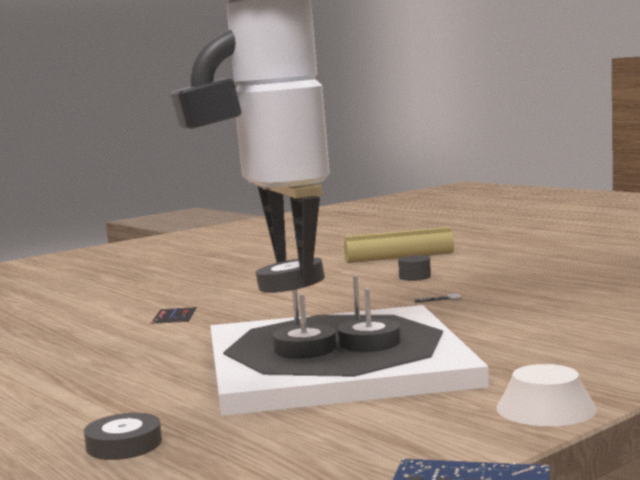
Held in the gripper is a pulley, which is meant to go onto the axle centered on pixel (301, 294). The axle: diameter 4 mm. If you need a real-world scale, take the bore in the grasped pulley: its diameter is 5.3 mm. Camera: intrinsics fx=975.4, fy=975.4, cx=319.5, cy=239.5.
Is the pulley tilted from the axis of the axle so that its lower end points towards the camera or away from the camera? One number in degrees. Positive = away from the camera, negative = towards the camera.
-1.3
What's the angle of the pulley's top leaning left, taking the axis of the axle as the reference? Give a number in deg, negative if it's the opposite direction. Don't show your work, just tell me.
7.2
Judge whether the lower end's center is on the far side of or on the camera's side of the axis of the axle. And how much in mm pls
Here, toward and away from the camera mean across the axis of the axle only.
Can't tell exactly from this view: somewhere between 46.0 mm to the camera's side and 33.0 mm to the camera's side. A closer look or another angle would help.
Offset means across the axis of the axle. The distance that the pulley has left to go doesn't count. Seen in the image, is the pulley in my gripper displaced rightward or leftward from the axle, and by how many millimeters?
Leftward, 5.8 mm
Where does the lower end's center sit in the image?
(292, 284)
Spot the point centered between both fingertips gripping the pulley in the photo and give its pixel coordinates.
(294, 278)
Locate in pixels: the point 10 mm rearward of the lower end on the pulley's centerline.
(289, 268)
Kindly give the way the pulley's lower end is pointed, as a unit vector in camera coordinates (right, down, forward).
[0.19, 0.97, 0.15]
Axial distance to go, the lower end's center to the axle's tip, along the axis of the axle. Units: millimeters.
17.1 mm
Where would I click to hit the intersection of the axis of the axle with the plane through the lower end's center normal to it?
(300, 270)
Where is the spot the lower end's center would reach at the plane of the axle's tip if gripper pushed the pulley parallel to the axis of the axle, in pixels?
(293, 310)
